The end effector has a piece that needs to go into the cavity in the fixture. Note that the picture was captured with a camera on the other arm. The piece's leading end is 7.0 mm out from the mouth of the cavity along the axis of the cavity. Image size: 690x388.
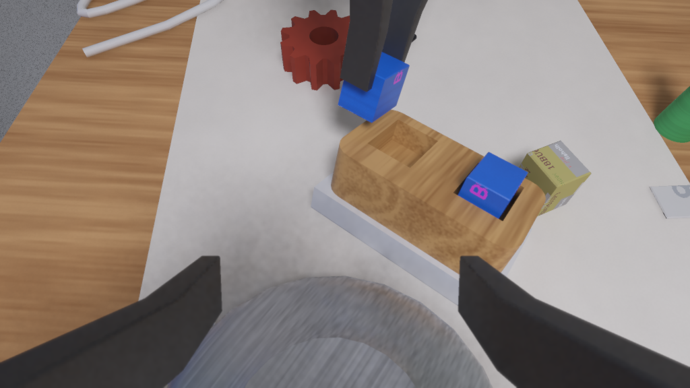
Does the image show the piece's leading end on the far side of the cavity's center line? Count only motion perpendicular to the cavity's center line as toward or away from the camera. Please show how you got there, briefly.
Leading end at [367, 106], cavity at [403, 142]
Gap along the axis ≈ 7.0 mm
Pushed straight in, it lands at [364, 118]
Its miss has a component of 12.0 px to the far side
Scale that way ≈ 1.25 px/mm
Offset = 12.0 / 1.25 = 9.6 mm
=> Yes
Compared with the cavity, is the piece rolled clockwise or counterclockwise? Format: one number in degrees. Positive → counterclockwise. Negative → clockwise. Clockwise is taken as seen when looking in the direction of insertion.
2
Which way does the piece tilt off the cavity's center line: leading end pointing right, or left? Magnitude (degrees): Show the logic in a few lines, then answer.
Leading end at [367, 106]
20 mm back along its center line: [379, 65]
If it were straight, that would be at [377, 66]
The difference has a component of 1.4 px right
At about 2.34 px/mm, that's 1.4 / 2.34 = 0.6 mm
Its tail end leans asin(0.6 / 20) = 2° that way, so its leading end points left
=> Left, 2°
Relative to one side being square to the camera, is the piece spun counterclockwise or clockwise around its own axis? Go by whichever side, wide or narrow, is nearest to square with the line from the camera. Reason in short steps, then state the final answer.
Across its leading end, its midline runs from [352, 97] to [383, 114]
Square to the camera, that would run from [349, 100] to [385, 111]
So it's rolled about 23° clockwise
=> Clockwise
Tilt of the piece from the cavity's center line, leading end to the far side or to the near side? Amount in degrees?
Near side, 4°
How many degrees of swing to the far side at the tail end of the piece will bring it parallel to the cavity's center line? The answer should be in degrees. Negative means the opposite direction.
-4
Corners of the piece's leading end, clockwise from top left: [338, 105], [364, 90], [394, 106], [371, 122]
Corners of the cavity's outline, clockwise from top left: [367, 143], [398, 119], [438, 141], [410, 167]
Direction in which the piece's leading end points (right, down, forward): [-0.21, 0.74, 0.64]
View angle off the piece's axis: 62°
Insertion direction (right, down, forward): [-0.16, 0.71, 0.69]
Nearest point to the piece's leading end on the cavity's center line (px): [407, 129]
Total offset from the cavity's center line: 22.5 mm
